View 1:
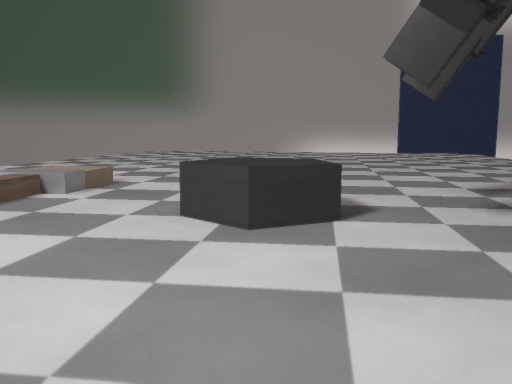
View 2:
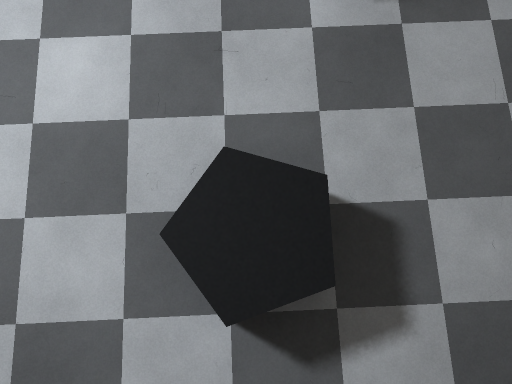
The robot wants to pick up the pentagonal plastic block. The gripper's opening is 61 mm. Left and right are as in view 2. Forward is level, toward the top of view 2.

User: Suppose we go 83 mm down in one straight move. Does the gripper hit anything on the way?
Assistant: Yes
